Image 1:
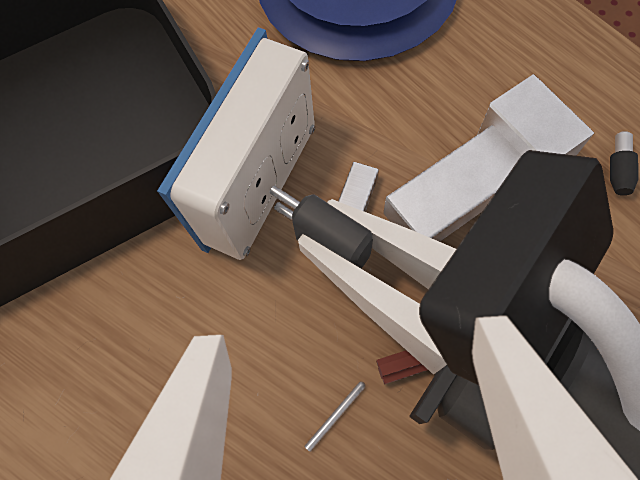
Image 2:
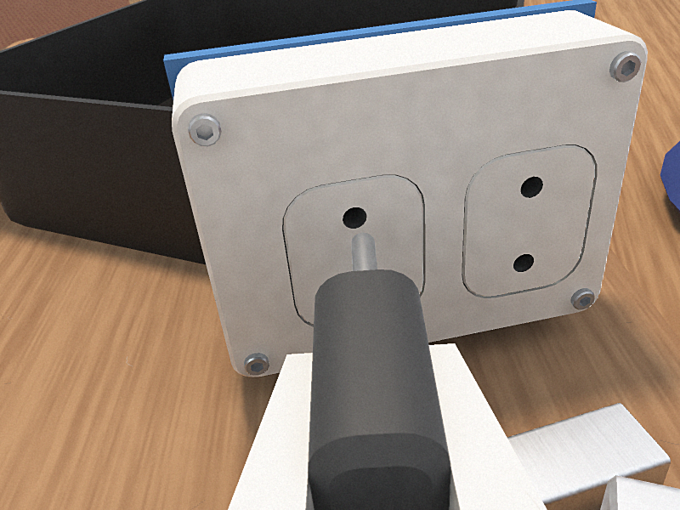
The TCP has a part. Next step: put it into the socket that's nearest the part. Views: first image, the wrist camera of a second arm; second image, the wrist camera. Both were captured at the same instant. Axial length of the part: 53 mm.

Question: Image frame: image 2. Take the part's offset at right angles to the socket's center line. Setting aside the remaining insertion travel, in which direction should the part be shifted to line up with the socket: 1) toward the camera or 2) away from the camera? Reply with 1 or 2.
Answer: 1
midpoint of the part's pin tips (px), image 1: (274, 197)
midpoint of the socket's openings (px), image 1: (261, 191)
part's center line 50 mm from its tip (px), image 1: (360, 254)
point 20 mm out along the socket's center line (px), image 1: (298, 206)
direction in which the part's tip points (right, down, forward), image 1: [-0.81, -0.54, 0.23]
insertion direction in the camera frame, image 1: [-0.91, -0.38, 0.18]
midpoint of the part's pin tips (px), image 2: (365, 281)
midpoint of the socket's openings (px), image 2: (357, 257)
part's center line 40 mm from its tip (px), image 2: (377, 451)
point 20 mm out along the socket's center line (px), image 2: (382, 319)
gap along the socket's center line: 6.8 mm
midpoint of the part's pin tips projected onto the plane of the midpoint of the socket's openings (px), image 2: (358, 261)
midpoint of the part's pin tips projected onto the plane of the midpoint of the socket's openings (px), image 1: (261, 192)
